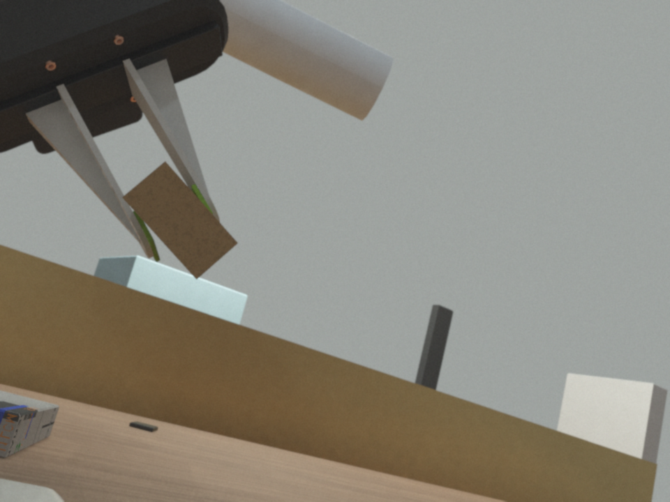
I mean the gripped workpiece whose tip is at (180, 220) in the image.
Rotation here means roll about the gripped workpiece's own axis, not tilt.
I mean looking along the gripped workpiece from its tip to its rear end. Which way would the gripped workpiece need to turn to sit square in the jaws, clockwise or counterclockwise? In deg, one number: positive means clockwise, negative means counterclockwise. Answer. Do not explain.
16.0

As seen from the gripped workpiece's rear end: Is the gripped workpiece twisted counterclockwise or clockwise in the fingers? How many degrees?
Clockwise, 16.0°

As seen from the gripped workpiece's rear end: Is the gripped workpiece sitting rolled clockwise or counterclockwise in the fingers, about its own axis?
Clockwise

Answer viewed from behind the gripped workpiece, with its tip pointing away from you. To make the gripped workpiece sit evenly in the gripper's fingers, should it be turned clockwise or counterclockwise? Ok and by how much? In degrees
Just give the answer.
Counterclockwise, 16.0°
